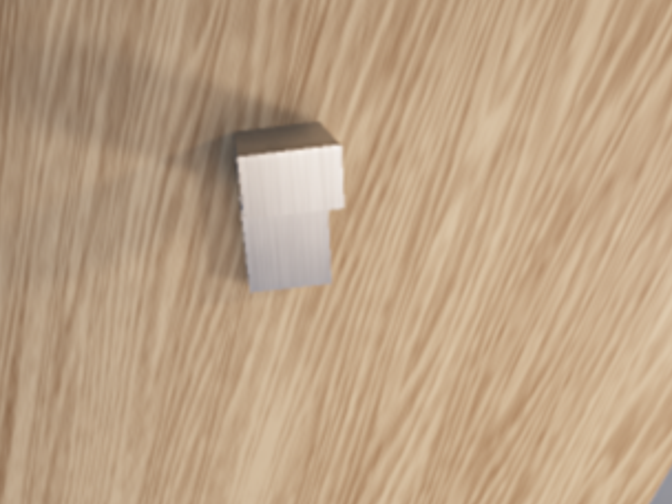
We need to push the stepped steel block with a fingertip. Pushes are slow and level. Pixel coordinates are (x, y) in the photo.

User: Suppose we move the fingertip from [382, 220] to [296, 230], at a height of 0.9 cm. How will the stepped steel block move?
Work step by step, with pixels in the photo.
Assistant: In the photo, it goes mostly left.
The center of mass is at [284, 189]. Projected to the push's height, it's at [282, 182].
The push's line passes below the center of mass.
Pushing left, below the center of mass, turns it clockwise.
Answer: It slides, and turns clockwise by about 25° (seen from above).
